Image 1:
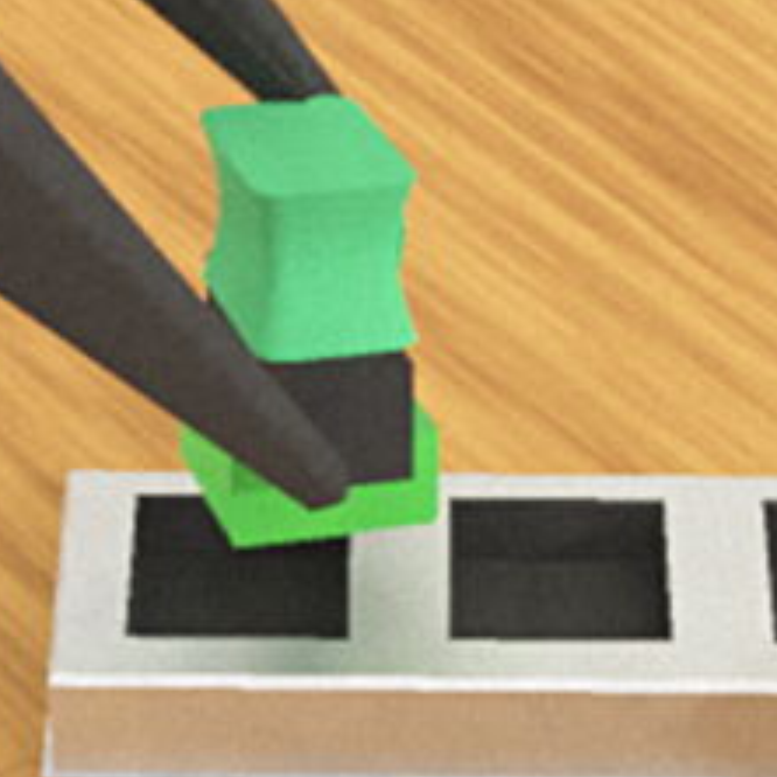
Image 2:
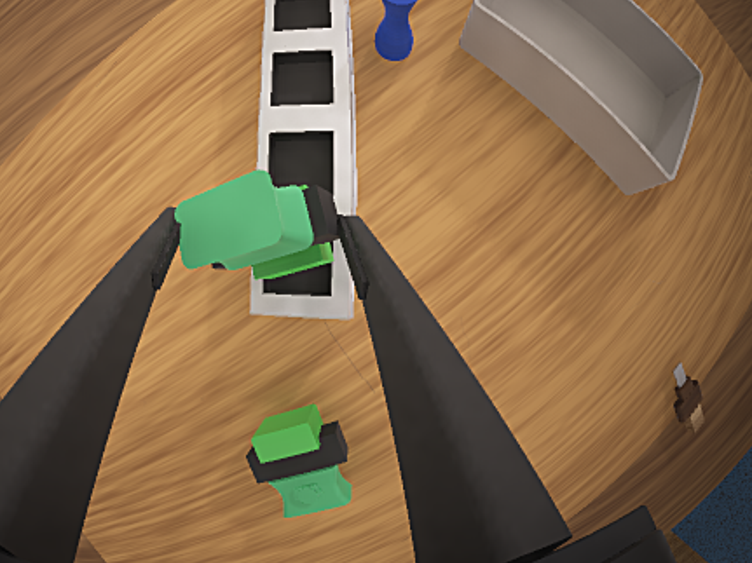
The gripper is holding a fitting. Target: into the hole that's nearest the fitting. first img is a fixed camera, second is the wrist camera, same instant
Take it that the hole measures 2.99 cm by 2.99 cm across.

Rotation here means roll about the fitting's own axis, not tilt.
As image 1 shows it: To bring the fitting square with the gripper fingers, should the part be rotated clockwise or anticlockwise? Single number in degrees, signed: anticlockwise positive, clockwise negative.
-17
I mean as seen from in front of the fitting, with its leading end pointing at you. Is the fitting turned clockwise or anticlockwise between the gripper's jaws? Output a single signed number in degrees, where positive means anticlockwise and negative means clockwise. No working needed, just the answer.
-17
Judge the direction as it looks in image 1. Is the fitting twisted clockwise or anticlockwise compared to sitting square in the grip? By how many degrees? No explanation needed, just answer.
17 deg anticlockwise
